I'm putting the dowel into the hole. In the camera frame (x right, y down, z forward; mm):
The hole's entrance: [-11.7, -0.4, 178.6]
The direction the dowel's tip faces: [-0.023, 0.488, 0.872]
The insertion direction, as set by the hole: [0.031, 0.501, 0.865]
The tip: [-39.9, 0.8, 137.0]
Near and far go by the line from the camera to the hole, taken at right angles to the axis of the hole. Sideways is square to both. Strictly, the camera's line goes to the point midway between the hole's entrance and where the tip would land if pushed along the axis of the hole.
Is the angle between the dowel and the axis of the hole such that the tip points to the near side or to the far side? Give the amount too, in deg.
Far side, 2°

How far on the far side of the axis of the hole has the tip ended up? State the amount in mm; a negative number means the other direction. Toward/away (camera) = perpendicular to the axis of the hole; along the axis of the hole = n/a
-10.8

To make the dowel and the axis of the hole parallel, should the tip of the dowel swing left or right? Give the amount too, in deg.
Right, 3°

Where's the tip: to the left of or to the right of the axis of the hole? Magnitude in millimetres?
Left, 33.1 mm
